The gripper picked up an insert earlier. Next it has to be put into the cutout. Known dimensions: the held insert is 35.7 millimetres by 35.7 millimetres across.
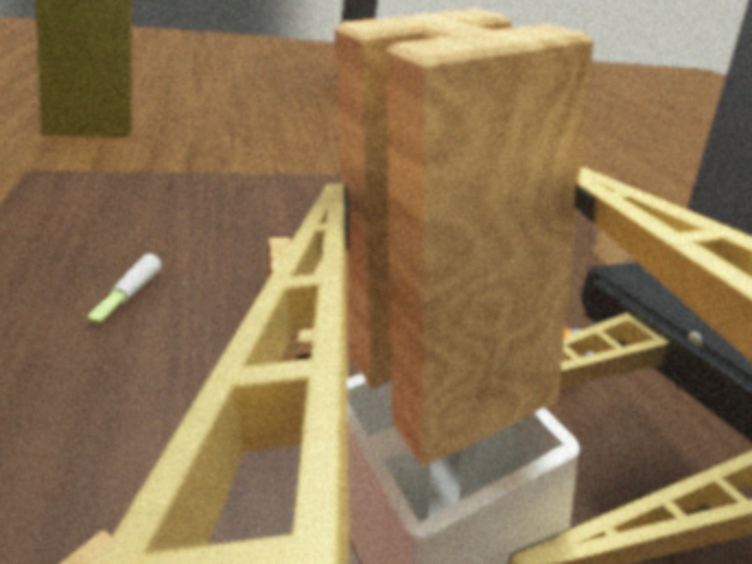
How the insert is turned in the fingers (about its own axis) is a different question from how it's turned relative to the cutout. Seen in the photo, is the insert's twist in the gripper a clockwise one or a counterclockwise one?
It's a counterclockwise twist.
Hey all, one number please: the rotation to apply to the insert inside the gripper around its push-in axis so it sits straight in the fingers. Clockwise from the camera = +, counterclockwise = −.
23°
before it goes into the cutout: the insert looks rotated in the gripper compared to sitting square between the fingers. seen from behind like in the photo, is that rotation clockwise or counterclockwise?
counterclockwise
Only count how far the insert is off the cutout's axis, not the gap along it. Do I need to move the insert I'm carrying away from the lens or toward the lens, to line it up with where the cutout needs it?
I need to move it toward the lens.
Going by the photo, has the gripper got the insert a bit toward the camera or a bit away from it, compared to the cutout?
A bit away from the camera, 1.1 mm.
